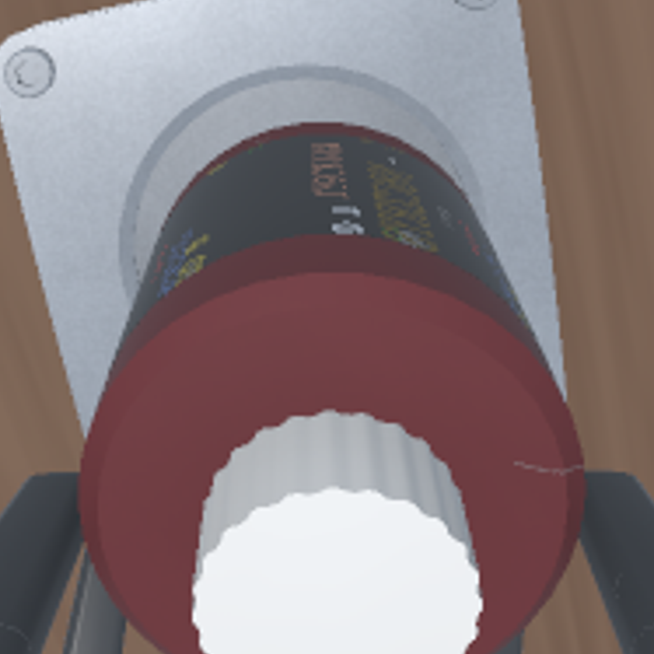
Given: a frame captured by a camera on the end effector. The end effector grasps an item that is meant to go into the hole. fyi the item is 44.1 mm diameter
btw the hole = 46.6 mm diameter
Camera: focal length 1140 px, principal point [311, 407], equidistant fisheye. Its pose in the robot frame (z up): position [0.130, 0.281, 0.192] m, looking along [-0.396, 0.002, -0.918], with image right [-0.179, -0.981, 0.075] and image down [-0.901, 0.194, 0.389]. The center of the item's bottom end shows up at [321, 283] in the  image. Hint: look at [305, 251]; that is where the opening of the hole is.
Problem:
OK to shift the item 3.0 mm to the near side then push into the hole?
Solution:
No. Swing the item's back end 5° right and 3° to the near side, pivoting on its leading end. Then make that move, and guide it straight in.
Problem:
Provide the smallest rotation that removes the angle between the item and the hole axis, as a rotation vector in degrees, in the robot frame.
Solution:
[4, 3, 0]
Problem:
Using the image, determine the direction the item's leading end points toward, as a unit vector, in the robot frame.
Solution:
[0.05, -0.08, -1.00]
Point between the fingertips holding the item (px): [331, 490]
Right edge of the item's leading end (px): [470, 246]
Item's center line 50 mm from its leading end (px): [331, 475]
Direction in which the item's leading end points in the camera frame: [-0.01, -0.45, 0.89]
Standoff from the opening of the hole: 6.6 mm
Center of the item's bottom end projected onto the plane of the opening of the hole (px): [317, 269]
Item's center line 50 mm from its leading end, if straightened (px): [368, 443]
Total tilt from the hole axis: 5°
